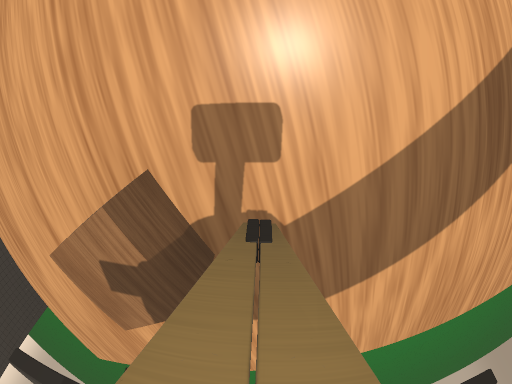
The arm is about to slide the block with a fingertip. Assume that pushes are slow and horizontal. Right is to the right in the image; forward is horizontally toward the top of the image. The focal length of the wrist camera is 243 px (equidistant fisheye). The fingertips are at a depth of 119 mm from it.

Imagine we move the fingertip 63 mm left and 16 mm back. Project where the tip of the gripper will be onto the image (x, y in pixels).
(148, 247)

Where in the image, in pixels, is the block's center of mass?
(131, 257)

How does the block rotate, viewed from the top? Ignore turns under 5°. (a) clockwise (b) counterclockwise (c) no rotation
c

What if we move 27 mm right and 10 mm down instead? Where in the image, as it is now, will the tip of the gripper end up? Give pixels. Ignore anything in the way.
(310, 219)

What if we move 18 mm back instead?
(259, 256)
